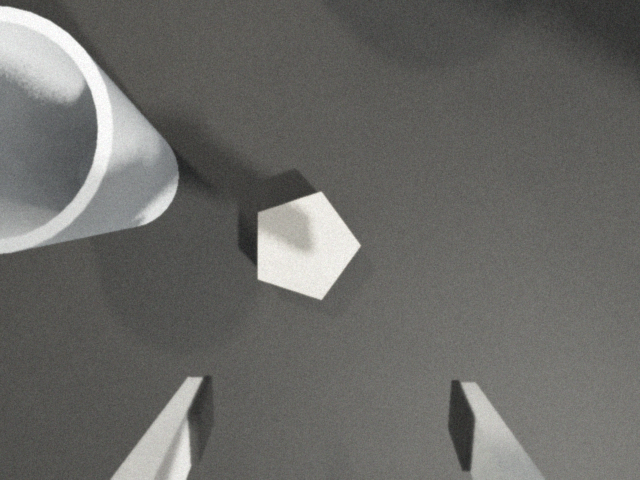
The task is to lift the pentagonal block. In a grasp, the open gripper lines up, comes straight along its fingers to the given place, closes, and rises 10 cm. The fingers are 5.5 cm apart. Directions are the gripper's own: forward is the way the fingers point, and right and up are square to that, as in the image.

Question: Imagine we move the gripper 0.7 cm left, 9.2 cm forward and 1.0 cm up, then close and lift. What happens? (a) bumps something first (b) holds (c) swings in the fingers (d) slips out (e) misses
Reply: b
